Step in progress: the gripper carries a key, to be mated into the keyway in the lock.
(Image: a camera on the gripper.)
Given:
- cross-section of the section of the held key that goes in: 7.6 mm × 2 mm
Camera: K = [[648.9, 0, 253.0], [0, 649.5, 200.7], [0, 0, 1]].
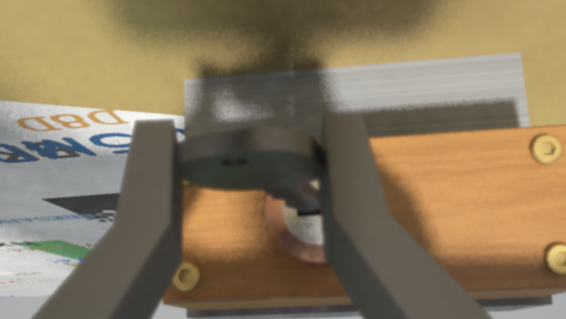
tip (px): [308, 206]
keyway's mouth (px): [317, 209]
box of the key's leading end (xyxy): [302, 200, 315, 212]
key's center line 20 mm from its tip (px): [275, 181]
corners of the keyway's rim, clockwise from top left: [296, 204], [339, 201], [339, 214], [296, 217]
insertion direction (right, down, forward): [0.13, 0.20, 0.97]
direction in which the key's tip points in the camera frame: [0.34, 0.20, 0.92]

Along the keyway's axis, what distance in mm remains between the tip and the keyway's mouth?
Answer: Unclear when looking along the axis: roughly 1 to 14 mm. A side view would help.
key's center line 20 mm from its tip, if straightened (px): [303, 181]

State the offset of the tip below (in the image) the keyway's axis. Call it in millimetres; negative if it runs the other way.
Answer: 0.4

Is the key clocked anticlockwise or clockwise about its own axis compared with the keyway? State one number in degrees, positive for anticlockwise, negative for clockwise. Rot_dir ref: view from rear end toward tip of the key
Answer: 0.0

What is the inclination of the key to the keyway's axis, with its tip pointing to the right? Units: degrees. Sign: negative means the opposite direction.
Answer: 12.8

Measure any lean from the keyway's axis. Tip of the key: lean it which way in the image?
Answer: Left

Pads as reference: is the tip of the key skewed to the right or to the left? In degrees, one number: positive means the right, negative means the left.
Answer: 19.7

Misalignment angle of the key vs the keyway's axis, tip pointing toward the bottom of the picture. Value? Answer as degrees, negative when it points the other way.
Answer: 0.5

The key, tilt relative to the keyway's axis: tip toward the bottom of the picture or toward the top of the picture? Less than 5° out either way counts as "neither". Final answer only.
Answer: neither
